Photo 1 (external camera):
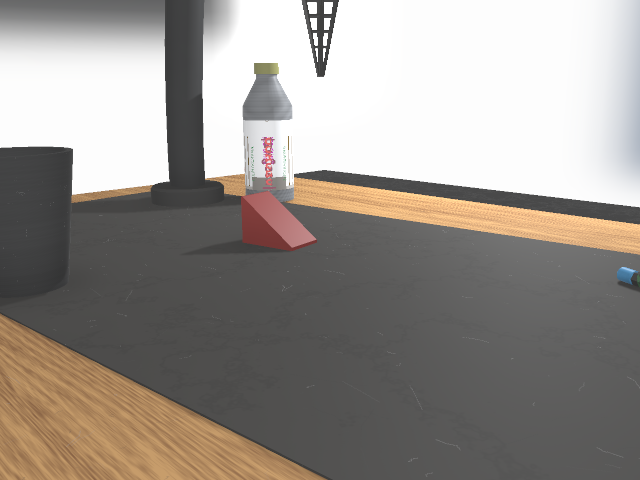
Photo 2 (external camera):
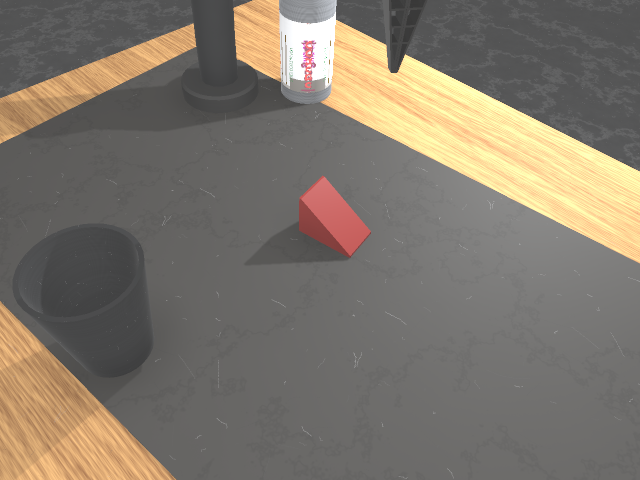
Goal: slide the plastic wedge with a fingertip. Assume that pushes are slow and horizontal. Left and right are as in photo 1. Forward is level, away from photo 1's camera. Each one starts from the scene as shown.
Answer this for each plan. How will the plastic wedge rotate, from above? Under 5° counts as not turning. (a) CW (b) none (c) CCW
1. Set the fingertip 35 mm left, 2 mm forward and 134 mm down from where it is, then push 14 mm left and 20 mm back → c
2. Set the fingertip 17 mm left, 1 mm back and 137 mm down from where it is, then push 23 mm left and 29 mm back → b
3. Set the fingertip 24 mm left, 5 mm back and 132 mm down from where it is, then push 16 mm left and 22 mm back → b
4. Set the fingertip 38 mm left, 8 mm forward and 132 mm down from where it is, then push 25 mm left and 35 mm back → c
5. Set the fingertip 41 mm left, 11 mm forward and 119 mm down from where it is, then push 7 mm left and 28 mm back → c
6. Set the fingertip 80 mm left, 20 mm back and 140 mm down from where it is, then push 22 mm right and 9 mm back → b
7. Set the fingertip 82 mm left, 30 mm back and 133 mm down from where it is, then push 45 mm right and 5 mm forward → a
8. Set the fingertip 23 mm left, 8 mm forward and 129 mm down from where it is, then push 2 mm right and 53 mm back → a
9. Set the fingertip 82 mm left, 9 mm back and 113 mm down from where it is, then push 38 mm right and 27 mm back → b
